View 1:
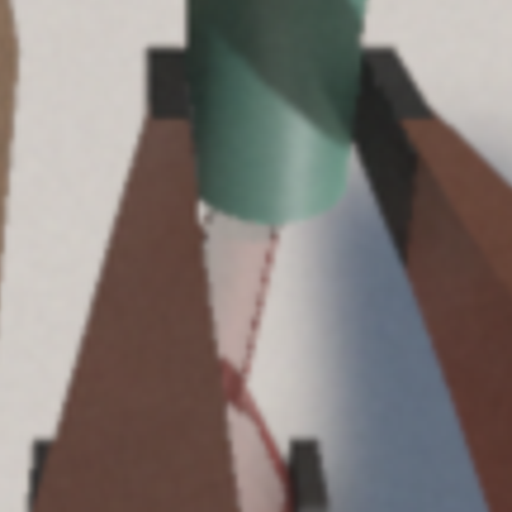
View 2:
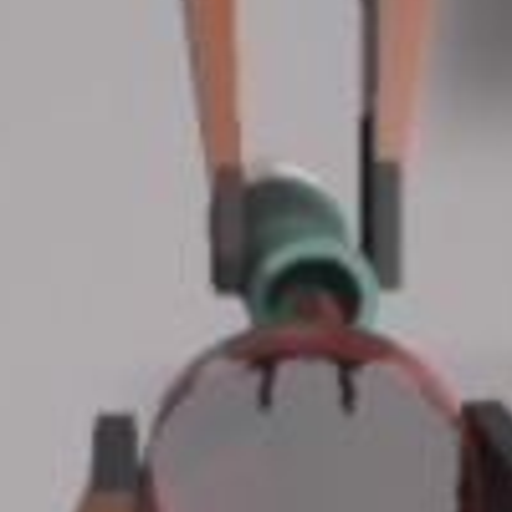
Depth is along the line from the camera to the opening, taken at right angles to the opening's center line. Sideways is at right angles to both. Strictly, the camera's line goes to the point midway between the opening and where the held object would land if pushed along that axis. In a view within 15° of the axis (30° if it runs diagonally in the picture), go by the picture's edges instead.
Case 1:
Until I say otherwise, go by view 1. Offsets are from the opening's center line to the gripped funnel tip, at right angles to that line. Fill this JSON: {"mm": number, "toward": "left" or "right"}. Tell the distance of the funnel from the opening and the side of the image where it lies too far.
{"mm": 2.5, "toward": "left"}
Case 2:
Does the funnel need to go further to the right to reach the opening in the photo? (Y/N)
Y
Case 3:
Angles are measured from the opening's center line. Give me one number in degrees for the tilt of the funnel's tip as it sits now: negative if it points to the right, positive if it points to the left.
-8°
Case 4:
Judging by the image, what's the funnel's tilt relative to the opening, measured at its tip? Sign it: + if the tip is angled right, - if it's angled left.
8°
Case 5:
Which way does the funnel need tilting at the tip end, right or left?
Left
